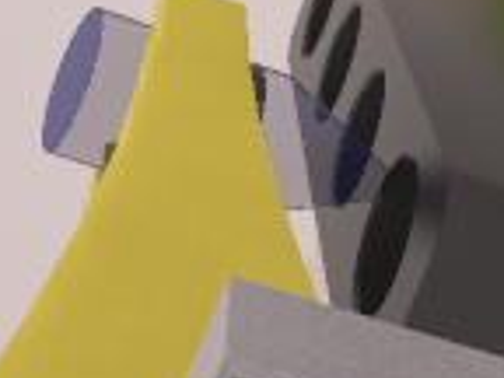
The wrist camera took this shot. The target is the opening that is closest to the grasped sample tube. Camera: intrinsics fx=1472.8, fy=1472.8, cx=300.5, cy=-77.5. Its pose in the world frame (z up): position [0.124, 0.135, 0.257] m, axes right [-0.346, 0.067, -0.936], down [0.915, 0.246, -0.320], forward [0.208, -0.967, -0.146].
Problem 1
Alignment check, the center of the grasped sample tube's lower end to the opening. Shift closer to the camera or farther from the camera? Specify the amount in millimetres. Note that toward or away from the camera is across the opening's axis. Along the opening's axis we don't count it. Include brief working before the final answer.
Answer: Tip at (379, 182), opening at (384, 237)
Gap along the axis ≈ 0.6 mm
Pushed straight in, it lands at (383, 184)
Its miss has a component of 15.8 px farther from the camera
Scale that way ≈ 1.95 px/mm
Offset = 15.8 / 1.95 = 8.1 mm
Answer: closer, 8.1 mm
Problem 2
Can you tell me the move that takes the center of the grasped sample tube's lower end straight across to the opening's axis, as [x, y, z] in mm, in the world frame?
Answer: [3.0, 9.9, 0.0]
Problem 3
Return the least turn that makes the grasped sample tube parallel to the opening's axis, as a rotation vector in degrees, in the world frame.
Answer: [10, 5, 0]
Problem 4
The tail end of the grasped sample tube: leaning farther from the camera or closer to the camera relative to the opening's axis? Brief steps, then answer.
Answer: If it were straight, the grasped sample tube would be seen about 76° from end-on
It's seen about 65° from end-on
Its tail end leans 76 - 65 = 11° closer to the camera, so its tip points farther from the camera
Answer: closer
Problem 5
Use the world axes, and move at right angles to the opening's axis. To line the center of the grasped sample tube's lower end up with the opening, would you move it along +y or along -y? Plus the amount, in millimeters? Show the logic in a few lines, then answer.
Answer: Move down in the image ≈ 6.5 mm, along [0.93, 0.37, 0.00]
Move farther from the camera ≈ -8.1 mm, along [0.37, -0.93, 0.00]
y: 6.5 × 0.37 + -8.1 × -0.93 = 9.9 mm
Answer: +y, 9.9 mm
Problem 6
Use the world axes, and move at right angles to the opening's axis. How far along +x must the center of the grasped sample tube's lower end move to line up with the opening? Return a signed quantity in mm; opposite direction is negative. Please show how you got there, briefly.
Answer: Move down in the image ≈ 6.5 mm, along [0.93, 0.37, 0.00]
Move farther from the camera ≈ -8.1 mm, along [0.37, -0.93, 0.00]
x: 6.5 × 0.93 + -8.1 × 0.37 = 3.0 mm
Answer: 3.0
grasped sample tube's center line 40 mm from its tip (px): (106, 90)
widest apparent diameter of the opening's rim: 168 px
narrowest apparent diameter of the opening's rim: 44 px
